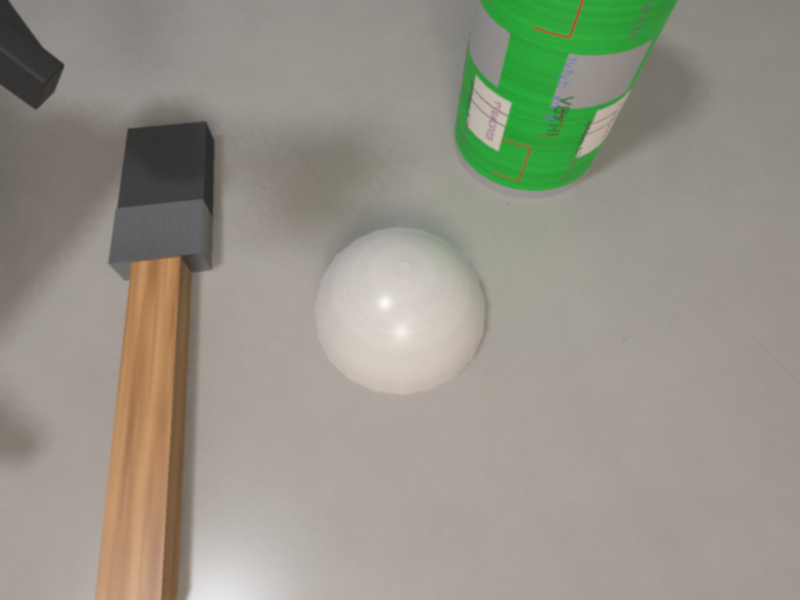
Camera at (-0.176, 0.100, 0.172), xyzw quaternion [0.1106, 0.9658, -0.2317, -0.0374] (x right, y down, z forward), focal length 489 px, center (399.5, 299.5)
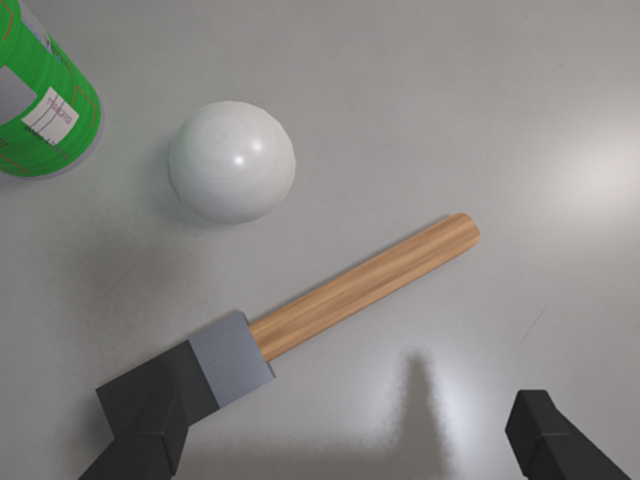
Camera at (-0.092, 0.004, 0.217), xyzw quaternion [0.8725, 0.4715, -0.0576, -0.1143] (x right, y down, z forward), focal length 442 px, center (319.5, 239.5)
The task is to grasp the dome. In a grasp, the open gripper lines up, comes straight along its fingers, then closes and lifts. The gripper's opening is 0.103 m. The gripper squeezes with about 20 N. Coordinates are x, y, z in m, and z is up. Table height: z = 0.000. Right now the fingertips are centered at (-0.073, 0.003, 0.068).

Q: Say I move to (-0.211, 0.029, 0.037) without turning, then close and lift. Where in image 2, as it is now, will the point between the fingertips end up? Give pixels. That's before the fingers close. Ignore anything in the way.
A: (222, 100)

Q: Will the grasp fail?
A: Yes

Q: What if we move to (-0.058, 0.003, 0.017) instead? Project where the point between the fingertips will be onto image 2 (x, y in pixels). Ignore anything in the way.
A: (359, 427)

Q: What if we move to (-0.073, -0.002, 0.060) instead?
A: (334, 415)

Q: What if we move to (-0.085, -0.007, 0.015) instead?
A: (306, 385)

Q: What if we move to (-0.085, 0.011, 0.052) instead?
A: (345, 363)

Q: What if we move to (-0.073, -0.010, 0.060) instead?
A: (313, 430)

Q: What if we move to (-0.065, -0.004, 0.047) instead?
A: (340, 436)
